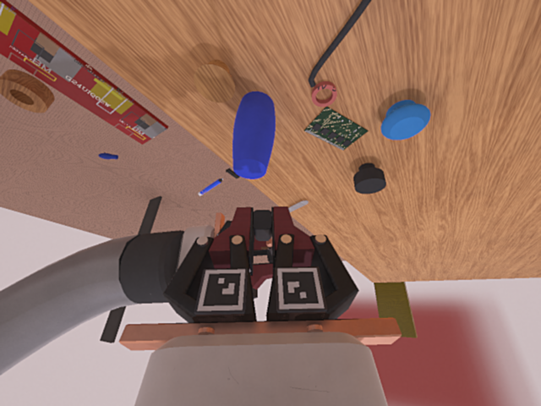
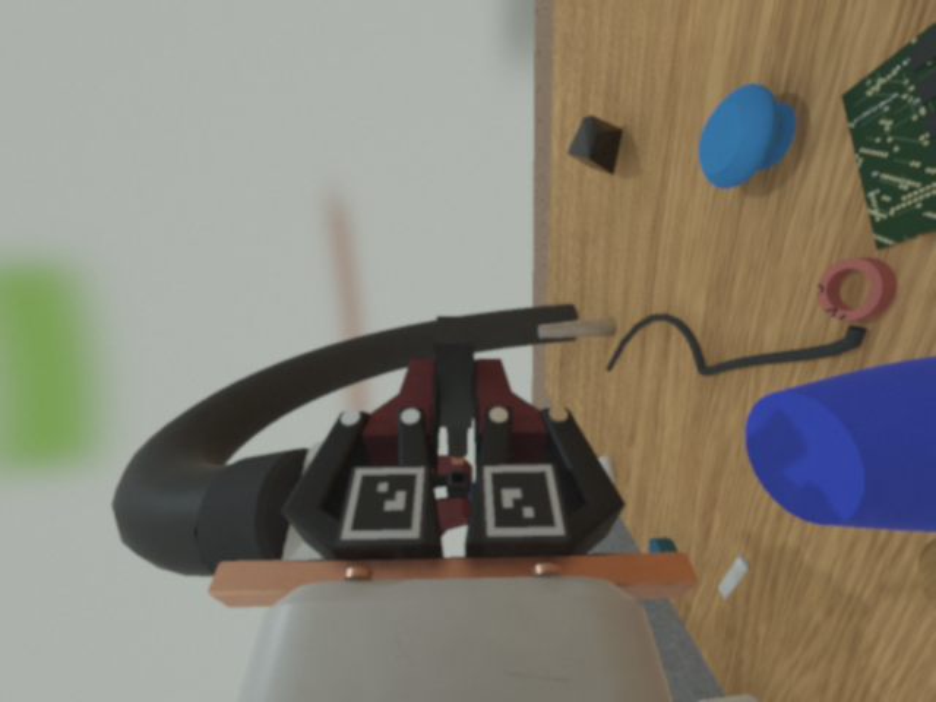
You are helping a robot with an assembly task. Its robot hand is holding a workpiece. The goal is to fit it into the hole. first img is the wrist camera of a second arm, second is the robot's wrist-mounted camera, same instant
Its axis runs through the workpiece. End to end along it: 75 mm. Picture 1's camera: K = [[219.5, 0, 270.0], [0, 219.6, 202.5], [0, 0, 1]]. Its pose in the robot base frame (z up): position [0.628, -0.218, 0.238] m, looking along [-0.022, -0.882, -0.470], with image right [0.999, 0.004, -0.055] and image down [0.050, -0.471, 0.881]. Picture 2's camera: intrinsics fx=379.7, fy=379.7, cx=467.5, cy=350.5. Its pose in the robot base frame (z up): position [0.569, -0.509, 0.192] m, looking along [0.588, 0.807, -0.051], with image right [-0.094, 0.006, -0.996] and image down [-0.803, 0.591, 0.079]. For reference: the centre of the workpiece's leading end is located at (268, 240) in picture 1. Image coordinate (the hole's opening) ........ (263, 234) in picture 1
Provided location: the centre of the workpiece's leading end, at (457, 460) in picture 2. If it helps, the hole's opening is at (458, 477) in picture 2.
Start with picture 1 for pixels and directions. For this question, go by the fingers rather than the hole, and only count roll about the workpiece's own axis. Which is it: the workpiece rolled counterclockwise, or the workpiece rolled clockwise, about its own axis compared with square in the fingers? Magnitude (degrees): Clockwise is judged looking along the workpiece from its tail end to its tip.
Can't tell exactly from this view: somewhere between 22 deg clockwise and 8 deg counterclockwise. I'd look again from closer, or from another side.

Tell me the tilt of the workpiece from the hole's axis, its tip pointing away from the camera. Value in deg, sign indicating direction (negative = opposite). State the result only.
0

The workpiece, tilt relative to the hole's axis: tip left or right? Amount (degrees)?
Left, 6 deg

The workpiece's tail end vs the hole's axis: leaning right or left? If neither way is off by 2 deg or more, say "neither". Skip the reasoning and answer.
Right

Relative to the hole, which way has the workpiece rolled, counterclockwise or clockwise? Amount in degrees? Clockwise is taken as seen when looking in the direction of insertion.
Unclear from this view: probably between 10 deg clockwise and 19 deg counterclockwise. I'd look again from closer, or from another side.

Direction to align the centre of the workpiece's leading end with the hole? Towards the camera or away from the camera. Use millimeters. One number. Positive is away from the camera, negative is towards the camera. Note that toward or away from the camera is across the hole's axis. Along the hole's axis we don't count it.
0
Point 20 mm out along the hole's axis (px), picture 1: (264, 244)
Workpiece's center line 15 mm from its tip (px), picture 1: (271, 246)
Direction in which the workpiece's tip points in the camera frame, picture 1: [-0.11, -0.45, -0.89]
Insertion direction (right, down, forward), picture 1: [0.00, -0.46, -0.89]
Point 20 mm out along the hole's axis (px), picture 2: (457, 460)
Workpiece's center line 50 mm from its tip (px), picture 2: (456, 386)
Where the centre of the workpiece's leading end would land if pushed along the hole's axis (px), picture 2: (458, 470)
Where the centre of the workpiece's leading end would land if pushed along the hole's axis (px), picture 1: (268, 234)

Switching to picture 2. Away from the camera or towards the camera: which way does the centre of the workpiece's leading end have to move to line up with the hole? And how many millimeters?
Towards, 3 mm

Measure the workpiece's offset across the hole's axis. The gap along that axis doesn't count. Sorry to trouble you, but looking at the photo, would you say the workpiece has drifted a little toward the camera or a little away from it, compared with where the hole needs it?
away
